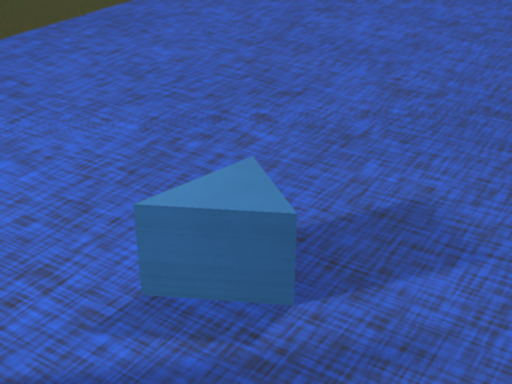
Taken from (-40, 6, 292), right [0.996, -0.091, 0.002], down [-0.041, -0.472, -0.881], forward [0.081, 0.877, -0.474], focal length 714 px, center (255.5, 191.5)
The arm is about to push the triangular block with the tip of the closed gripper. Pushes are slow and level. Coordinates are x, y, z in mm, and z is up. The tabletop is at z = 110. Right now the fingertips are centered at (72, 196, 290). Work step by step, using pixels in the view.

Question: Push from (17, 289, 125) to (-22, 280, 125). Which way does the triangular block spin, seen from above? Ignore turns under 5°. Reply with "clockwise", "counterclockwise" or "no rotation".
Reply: Center of mass: (229, 235)
Path: (320, 216) to (239, 230)
Looking along the push, its line passes 14 mm right of the center of mass.
Pushing on the right turns it counterclockwise.
Answer: counterclockwise
